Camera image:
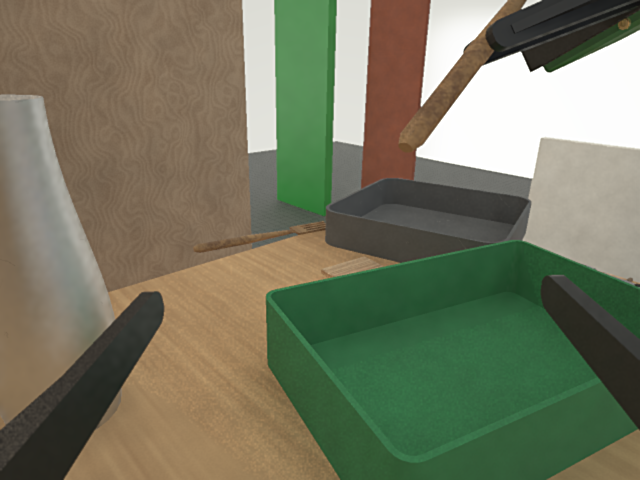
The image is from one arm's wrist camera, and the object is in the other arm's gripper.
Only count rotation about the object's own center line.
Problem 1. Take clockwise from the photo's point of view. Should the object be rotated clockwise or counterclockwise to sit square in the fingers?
counterclockwise

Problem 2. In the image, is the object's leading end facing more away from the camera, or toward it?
toward

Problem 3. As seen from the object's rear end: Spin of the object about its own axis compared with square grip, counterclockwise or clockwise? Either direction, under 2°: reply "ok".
counterclockwise

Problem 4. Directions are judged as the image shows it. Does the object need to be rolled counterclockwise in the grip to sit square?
yes

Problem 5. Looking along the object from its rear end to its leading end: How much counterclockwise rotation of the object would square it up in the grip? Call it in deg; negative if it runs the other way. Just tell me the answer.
-14
